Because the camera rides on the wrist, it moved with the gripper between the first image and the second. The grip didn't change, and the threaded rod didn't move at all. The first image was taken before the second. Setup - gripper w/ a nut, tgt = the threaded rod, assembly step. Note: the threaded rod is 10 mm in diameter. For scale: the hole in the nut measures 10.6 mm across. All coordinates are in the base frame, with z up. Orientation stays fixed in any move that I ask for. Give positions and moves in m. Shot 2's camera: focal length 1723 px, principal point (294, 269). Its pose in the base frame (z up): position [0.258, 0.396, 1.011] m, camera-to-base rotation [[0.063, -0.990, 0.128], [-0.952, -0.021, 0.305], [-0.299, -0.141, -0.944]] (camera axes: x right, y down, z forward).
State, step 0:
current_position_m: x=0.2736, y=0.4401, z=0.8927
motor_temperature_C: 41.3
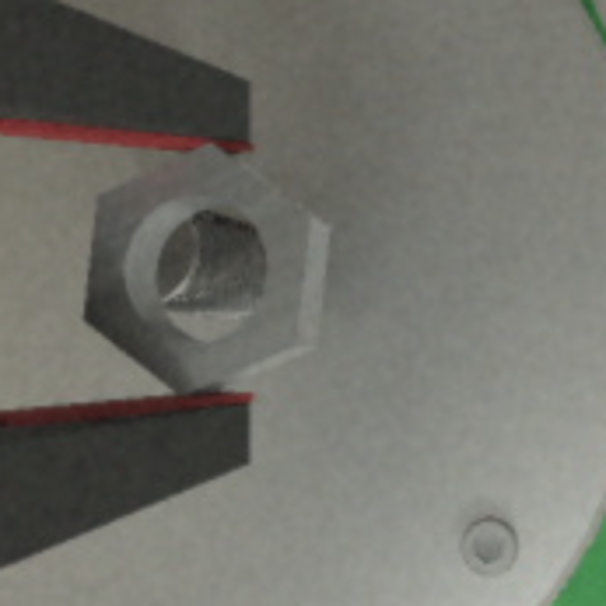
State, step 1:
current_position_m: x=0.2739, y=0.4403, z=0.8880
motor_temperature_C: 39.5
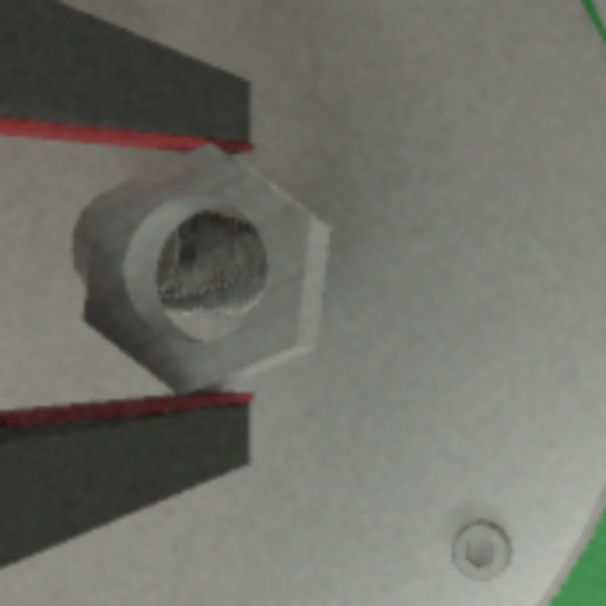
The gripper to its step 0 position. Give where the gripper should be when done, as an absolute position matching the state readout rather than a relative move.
x=0.2736, y=0.4401, z=0.8927
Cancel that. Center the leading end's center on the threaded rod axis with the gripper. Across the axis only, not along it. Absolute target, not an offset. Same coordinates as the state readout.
x=0.2765, y=0.4510, z=0.8886
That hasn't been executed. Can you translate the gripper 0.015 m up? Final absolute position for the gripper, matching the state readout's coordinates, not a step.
x=0.2739, y=0.4403, z=0.9030
